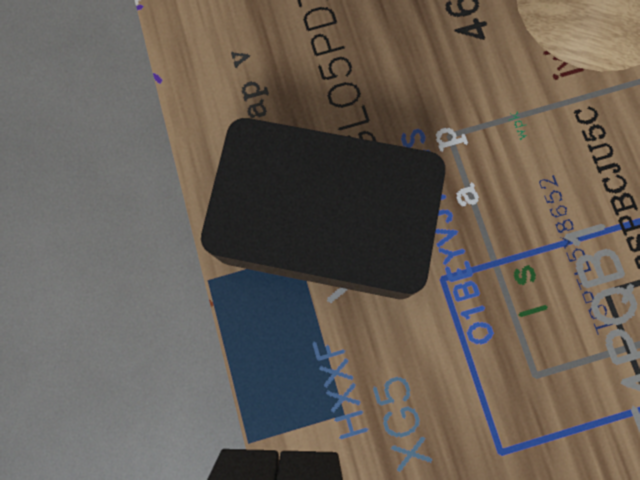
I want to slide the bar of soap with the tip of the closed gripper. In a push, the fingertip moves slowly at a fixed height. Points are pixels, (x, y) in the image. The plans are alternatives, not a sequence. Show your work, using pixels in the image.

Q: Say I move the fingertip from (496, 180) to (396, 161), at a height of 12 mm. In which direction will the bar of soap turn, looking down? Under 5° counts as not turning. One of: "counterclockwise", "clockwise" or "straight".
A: Center of mass: (324, 210)
Looking along the push, its line passes 26 mm right of the center of mass.
Pushing on the right turns it counterclockwise.
Answer: counterclockwise

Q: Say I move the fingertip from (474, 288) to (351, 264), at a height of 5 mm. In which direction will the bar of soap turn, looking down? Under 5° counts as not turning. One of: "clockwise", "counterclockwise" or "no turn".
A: Center of mass: (324, 210)
Looking along the push, its line passes 18 mm left of the center of mass.
Pushing on the left turns it clockwise.
Answer: clockwise

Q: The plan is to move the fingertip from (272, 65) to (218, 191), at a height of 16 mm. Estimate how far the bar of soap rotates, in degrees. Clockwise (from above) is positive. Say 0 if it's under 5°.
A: Center of mass: (324, 210)
Looking along the push, its line passes 42 mm right of the center of mass.
Pushing on the right turns it counterclockwise.
Answer: -42

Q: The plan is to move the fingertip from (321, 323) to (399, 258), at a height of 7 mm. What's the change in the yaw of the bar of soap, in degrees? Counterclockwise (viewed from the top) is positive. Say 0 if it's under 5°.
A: Center of mass: (324, 210)
Looking along the push, its line passes 34 mm right of the center of mass.
Pushing on the right turns it counterclockwise.
Answer: 25

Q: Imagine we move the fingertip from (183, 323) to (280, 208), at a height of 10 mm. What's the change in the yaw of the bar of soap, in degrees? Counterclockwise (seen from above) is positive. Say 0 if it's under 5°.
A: Center of mass: (324, 210)
Looking along the push, its line passes 15 mm left of the center of mass.
Pushing on the left turns it clockwise.
Answer: -24

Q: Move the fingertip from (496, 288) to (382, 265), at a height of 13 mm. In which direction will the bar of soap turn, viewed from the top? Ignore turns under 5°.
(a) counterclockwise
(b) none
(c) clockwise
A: Center of mass: (324, 210)
Looking along the push, its line passes 17 mm left of the center of mass.
Pushing on the left turns it clockwise.
Answer: c
